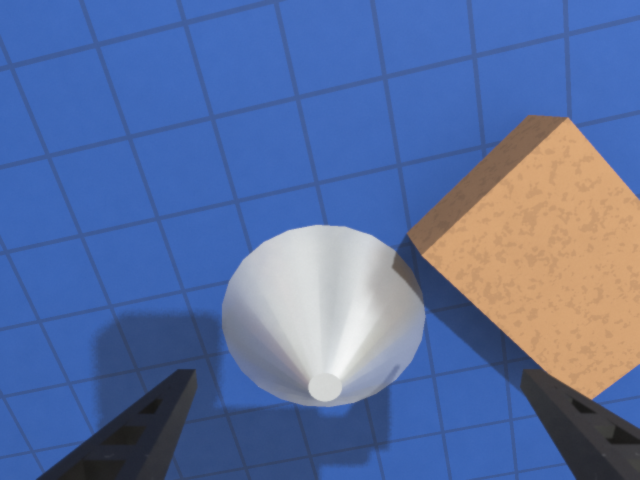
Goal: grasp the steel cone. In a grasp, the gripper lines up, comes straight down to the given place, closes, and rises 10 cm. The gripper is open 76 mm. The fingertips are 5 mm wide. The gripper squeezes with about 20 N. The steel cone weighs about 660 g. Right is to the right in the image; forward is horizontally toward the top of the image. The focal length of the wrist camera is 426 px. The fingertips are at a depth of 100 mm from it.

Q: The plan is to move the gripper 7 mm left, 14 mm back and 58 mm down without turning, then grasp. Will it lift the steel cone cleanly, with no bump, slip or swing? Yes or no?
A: No
